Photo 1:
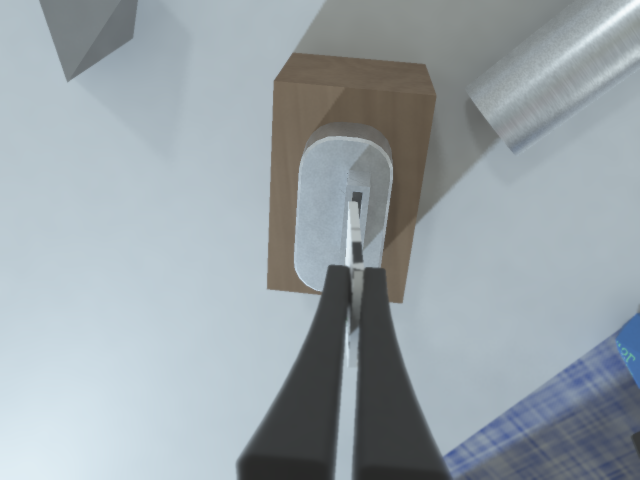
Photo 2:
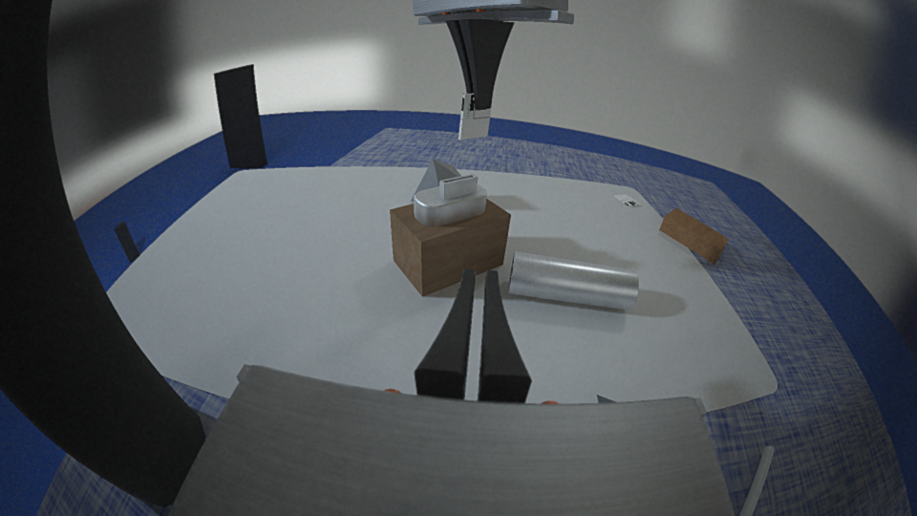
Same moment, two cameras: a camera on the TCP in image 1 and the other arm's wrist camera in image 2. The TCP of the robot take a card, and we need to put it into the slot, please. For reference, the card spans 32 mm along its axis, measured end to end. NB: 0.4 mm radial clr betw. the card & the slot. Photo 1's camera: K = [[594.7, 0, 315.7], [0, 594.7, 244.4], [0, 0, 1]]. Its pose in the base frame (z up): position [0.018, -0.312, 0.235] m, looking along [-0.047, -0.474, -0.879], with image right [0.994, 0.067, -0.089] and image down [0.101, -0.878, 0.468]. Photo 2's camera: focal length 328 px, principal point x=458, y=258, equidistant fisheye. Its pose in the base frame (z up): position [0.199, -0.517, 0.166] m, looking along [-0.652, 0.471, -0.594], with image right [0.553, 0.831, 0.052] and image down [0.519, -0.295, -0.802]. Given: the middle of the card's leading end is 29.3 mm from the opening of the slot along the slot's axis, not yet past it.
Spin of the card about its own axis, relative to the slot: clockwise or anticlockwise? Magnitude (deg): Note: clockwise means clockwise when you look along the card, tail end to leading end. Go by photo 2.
3 degrees anticlockwise
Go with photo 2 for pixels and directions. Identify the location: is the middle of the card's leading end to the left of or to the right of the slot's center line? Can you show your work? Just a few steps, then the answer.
Leading end at x=473, y=137, slot at x=459, y=178
Gap along the axis ≈ 29.3 mm
Pushed straight in, it lands at x=470, y=175
Its miss has a component of 11.0 px to the right
Scale that way ≈ 1.39 px/mm
Offset = 11.0 / 1.39 = 7.9 mm
Final answer: right
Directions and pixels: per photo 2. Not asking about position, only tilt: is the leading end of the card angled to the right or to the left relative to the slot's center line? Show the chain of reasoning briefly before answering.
Leading end at x=473, y=137
20 mm back along its center line: x=476, y=110
If it were straight, that would be at x=475, y=109
The difference has a component of 1.2 px to the right
At about 1.49 px/mm, that's 1.2 / 1.49 = 0.8 mm
Its tail end leans asin(0.8 / 20) = 2° that way, so its leading end points to the left
Final answer: left
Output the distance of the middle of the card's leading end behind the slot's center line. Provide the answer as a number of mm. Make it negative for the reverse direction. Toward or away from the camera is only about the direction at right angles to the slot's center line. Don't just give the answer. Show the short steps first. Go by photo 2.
Photo 2: leading end at x=473, y=137, slot at x=459, y=178
Photo 1: leading end at x=350, y=245, slot at x=353, y=230
Let g be the gap along the axis, d the offset away from photo 2's camera, and s the offset to the right in photo 2
s ≈ 8.0 mm
In photo 2 it looks 29.6 mm out along the axis: 0.92 g + 0.38 d - 0.01 s = 29.6
In photo 1 it looks -0.5 mm across the axis (right is positive): -0.79 d + 0.61 s = -0.5
Solving: g = 29.4 mm, d = 6.8 mm
Final answer: 6.8
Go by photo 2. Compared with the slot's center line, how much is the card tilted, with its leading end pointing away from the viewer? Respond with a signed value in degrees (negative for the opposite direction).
3
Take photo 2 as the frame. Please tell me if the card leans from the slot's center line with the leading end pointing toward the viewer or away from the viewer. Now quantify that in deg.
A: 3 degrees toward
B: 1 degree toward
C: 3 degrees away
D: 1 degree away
C
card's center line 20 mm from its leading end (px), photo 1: x=353, y=289
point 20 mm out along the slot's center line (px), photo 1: x=351, y=263
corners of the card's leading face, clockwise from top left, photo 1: x=348, y=201, x=357, y=201, x=352, y=286, x=344, y=286
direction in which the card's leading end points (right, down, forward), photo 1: [0.02, -0.47, 0.88]
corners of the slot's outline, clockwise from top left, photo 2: x=443, y=181, x=472, y=175, x=474, y=176, x=445, y=182
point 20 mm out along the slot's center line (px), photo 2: x=460, y=152
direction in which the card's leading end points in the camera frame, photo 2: [-0.09, 0.76, 0.64]
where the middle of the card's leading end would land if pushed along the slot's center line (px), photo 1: x=354, y=198
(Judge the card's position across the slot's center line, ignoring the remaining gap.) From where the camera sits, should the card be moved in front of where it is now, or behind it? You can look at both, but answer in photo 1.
behind
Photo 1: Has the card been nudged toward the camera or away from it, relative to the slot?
Toward it
